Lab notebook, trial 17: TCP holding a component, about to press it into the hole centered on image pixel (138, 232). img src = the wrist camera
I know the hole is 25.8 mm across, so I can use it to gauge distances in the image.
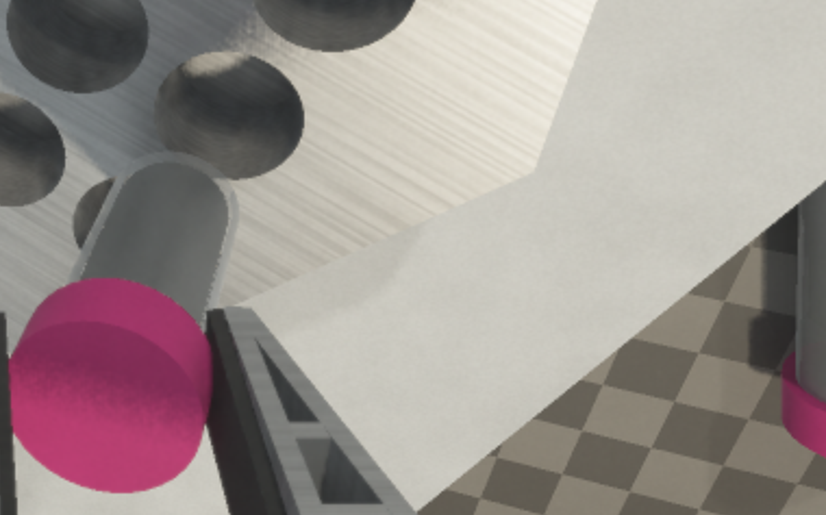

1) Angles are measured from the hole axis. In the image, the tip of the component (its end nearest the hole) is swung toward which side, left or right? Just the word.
right
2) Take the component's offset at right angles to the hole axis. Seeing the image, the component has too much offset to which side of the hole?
The right
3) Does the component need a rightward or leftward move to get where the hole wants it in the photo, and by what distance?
Leftward, 5 mm
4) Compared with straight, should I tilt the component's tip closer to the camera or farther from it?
Closer to the camera.
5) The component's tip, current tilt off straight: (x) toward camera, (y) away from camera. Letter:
y
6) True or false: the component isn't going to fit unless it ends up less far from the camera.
False
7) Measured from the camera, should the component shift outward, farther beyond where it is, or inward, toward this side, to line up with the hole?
Outward
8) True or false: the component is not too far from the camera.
True
